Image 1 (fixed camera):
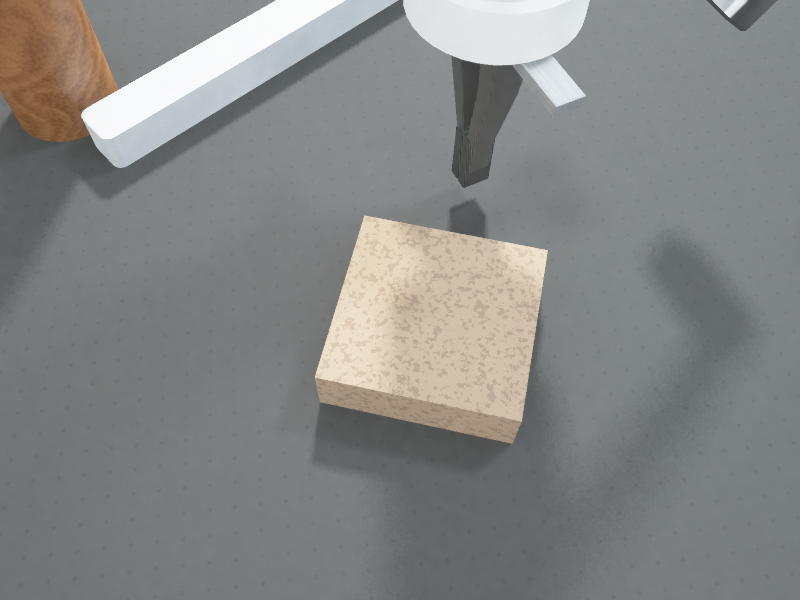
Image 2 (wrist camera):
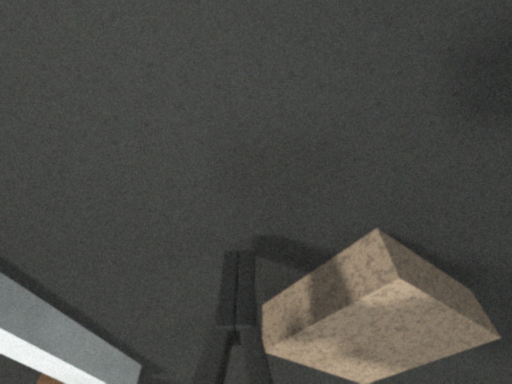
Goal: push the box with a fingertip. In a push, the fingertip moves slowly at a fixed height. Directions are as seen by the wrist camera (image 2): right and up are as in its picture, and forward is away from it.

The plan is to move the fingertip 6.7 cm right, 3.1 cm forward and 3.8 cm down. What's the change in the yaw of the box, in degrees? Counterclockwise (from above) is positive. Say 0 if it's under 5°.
0

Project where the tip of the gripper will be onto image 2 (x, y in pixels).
(369, 318)

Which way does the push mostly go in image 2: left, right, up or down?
right

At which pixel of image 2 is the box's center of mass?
(369, 319)

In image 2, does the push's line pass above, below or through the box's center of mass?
Through it
